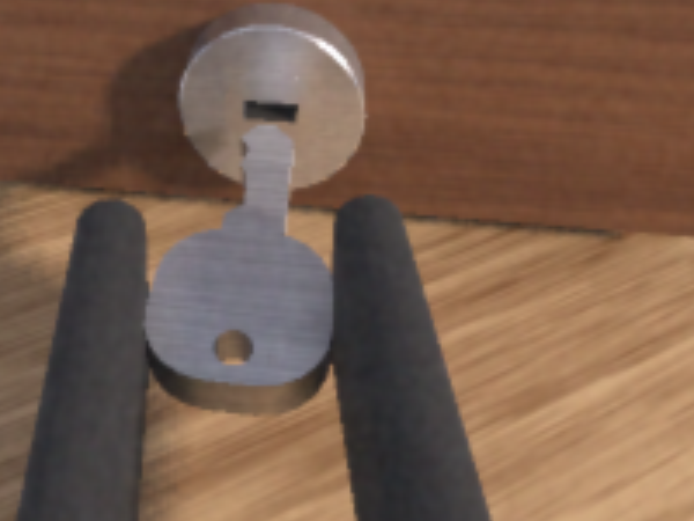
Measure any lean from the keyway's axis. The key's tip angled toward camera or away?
toward

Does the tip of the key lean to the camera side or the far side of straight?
It leans to the camera side, by 2.6°.

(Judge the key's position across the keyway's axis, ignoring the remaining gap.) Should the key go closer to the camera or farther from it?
Closer
